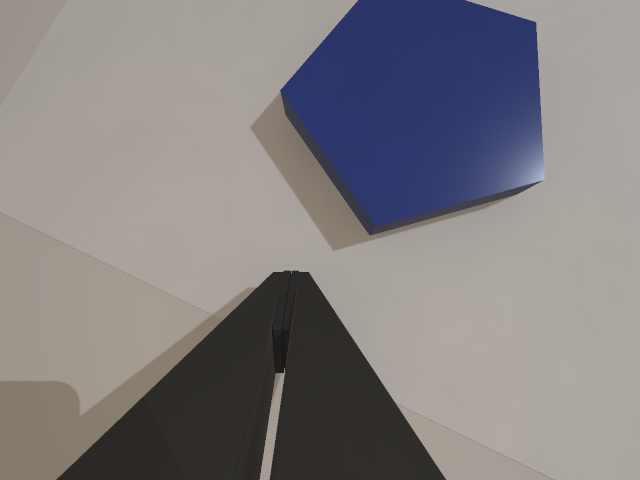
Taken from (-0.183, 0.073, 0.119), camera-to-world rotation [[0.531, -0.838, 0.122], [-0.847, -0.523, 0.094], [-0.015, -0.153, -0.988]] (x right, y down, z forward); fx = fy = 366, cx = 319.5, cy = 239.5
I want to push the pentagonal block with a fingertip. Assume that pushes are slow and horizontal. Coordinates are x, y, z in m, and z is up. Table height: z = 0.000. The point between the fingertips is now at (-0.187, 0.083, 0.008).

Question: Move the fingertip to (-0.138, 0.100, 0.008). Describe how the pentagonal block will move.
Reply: It slides, and turns clockwise by about 15° (seen from above).

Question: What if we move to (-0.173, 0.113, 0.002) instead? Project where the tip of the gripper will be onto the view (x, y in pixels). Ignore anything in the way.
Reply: (237, 205)

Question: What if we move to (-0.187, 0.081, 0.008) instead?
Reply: (296, 294)
